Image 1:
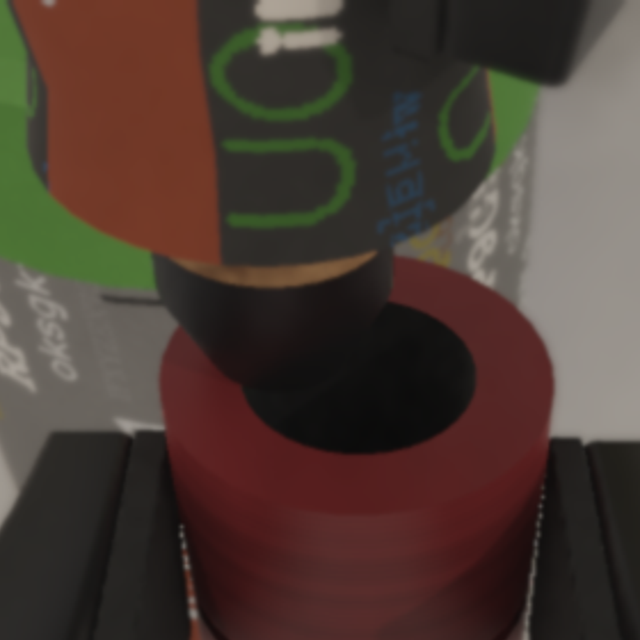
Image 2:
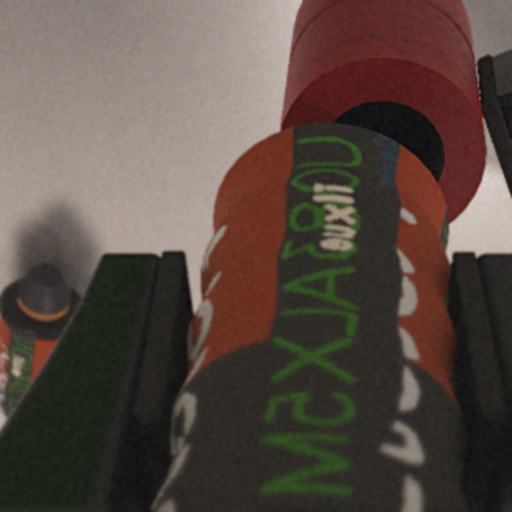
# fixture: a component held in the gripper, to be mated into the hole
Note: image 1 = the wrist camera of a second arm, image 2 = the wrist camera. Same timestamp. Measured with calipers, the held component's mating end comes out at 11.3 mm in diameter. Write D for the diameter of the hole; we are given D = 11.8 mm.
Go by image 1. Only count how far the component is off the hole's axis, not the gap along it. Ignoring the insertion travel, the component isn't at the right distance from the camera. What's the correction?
Bring it closer to the camera.
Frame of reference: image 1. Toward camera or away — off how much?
2 mm away from the camera.
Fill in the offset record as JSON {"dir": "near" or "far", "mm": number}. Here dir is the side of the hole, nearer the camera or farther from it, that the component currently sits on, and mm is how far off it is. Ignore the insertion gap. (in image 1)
{"dir": "far", "mm": 2}
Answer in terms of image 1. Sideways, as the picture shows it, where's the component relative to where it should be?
Too far left
